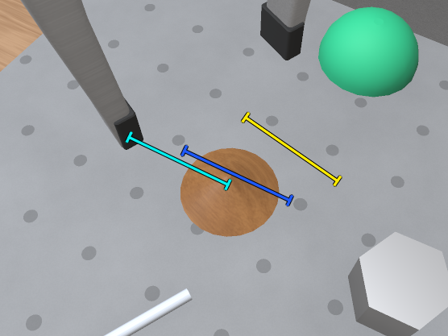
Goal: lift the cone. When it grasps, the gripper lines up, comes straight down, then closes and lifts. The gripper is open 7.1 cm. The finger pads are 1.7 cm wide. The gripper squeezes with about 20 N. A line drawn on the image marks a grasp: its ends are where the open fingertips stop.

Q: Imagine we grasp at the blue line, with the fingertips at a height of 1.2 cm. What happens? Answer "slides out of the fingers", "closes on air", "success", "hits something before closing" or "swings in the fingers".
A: slides out of the fingers
